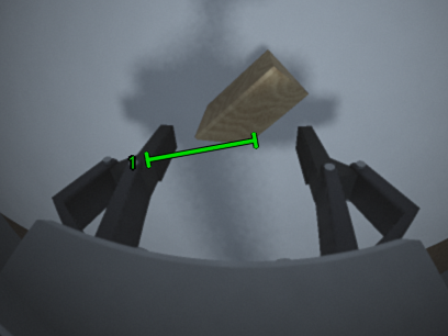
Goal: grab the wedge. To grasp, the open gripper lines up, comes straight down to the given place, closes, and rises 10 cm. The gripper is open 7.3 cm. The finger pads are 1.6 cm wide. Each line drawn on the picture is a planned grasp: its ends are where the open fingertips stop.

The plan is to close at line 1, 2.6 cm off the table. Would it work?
No.
